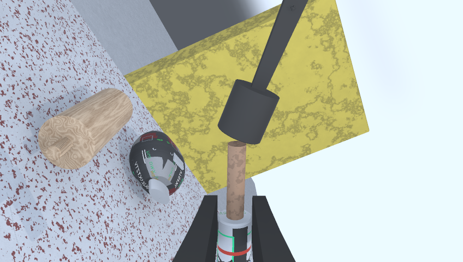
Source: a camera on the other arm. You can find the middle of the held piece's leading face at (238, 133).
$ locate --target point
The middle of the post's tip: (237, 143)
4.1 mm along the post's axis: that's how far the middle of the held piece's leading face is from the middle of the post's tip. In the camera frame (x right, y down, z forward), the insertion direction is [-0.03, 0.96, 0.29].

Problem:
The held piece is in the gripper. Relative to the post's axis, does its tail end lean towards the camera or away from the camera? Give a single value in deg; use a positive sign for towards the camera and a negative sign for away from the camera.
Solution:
0
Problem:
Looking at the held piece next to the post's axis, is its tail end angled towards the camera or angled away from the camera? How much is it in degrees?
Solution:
0°
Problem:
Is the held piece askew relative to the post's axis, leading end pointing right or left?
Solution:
left
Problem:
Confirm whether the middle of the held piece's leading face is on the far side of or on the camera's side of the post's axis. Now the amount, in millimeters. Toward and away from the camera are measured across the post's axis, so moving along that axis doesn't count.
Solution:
camera's side, 1.4 mm
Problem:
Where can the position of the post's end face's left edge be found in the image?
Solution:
(227, 143)
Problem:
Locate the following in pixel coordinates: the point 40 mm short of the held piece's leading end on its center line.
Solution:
(286, 20)
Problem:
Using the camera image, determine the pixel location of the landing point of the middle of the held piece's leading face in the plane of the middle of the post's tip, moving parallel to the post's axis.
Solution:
(238, 145)
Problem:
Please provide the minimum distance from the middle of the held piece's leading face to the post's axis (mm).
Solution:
1.5 mm
